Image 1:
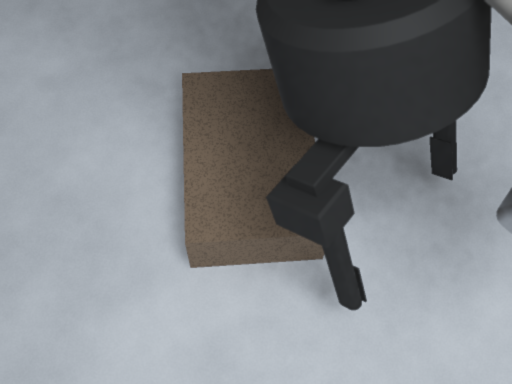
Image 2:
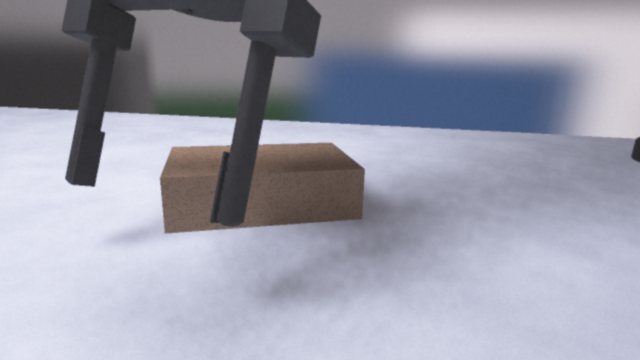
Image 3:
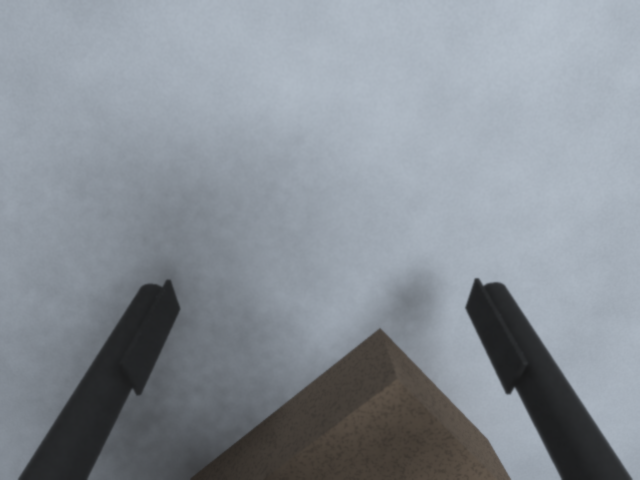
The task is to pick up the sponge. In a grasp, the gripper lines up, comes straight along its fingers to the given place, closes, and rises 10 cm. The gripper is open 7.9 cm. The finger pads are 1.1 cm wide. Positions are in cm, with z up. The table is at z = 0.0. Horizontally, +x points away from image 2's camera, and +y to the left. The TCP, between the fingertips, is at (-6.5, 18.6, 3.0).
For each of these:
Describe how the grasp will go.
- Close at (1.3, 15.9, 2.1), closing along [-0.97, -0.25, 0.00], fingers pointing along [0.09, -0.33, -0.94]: It's held firmly, and lifts cleanly.
